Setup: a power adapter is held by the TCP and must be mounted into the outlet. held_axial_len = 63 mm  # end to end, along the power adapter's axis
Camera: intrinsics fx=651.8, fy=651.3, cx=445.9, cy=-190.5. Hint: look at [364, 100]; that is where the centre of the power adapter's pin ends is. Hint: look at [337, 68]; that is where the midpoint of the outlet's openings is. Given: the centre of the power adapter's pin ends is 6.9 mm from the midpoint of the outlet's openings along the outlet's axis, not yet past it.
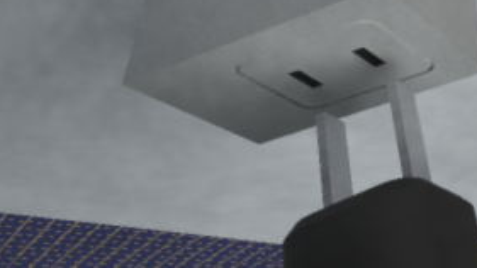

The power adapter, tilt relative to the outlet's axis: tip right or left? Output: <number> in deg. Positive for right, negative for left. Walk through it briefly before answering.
Tip at [364, 100]
20 mm back along its center line: [385, 245]
If it were straight, that would be at [364, 250]
The difference has a component of 21.5 px right
At about 7.46 px/mm, that's 21.5 / 7.46 = 2.9 mm
Its rear end leans asin(2.9 / 20) = 8° that way, so its tip points left
So: -8
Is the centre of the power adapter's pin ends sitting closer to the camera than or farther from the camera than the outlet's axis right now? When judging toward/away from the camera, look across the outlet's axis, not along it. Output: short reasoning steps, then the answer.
Tip at [364, 100], outlet at [337, 68]
Gap along the axis ≈ 6.9 mm
Pushed straight in, it lands at [364, 58]
Its miss has a component of 8.9 px closer to the camera
Scale that way ≈ 2.81 px/mm
Offset = 8.9 / 2.81 = 3.2 mm
So: closer
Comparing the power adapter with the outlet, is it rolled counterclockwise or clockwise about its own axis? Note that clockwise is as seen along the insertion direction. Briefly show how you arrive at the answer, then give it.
Across its tip, its midline runs from [325, 118] to [404, 83]
Matched to the outlet, that would run from [327, 119] to [402, 82]
So it's rolled about 3° clockwise
So: clockwise
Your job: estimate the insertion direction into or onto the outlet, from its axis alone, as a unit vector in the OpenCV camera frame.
[-0.09, -0.68, 0.72]
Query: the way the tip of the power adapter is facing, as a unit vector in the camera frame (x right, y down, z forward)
[-0.23, -0.66, 0.71]
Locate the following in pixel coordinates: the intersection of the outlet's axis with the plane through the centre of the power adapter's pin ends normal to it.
[335, 110]
